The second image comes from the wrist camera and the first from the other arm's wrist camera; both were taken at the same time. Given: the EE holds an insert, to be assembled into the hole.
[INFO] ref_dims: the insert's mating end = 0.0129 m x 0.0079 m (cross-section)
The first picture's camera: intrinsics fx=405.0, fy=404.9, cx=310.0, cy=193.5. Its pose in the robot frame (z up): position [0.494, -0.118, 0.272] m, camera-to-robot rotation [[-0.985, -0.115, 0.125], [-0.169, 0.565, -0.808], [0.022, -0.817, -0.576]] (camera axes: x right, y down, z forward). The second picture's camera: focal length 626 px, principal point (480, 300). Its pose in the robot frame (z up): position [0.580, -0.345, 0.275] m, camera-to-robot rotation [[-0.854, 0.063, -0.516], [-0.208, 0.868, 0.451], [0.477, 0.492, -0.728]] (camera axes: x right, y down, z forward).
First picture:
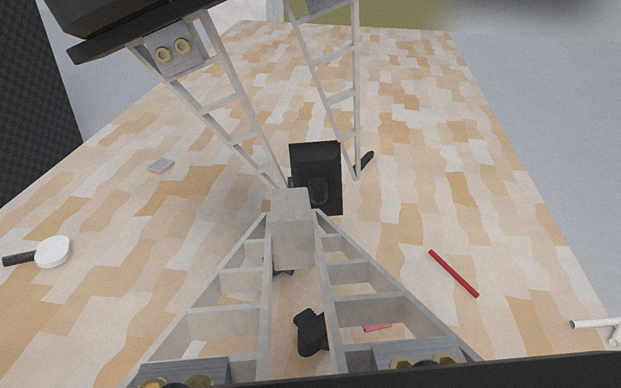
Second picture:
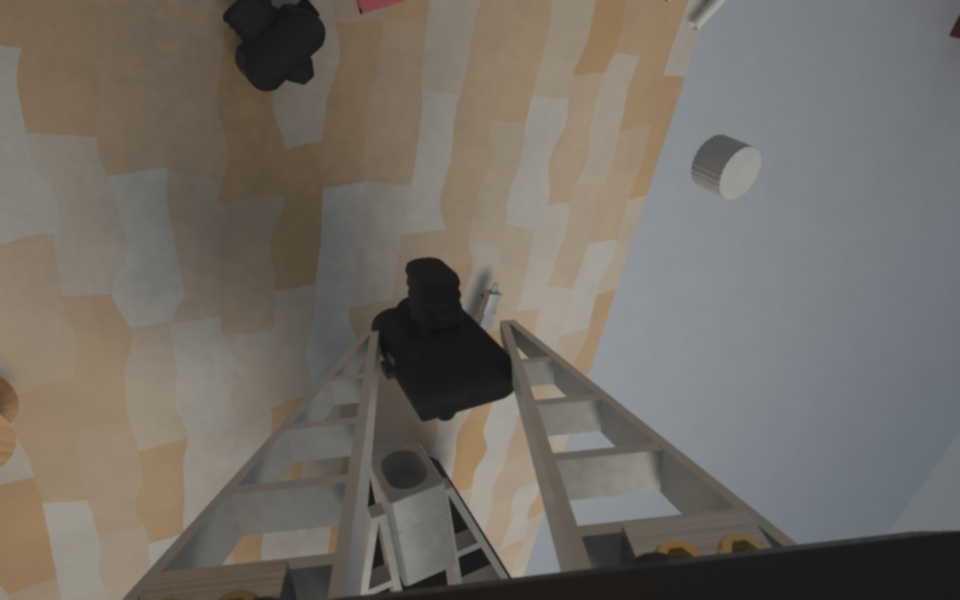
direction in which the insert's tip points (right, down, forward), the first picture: [0.04, 0.43, -0.90]
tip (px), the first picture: (318, 196)
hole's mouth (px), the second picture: (403, 468)
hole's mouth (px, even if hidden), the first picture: (290, 210)
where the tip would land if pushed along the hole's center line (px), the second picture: (449, 451)
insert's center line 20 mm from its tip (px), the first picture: (316, 177)
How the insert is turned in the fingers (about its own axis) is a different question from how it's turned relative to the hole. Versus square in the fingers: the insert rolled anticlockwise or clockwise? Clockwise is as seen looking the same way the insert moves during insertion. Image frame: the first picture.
anticlockwise
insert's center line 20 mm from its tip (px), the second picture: (437, 339)
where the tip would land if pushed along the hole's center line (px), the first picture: (321, 208)
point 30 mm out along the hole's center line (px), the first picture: (288, 180)
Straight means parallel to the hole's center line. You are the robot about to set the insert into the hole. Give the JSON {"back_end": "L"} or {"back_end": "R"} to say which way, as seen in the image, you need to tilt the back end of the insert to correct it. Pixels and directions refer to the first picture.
{"back_end": "L"}
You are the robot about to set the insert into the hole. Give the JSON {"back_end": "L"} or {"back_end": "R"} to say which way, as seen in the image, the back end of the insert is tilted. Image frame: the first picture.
{"back_end": "R"}
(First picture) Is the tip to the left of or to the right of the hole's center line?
right
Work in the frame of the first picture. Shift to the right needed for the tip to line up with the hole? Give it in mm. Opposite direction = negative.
-12
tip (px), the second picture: (444, 413)
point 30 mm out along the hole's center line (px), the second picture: (384, 359)
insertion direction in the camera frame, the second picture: [0.09, 0.91, 0.41]
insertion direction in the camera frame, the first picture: [0.07, 0.41, -0.91]
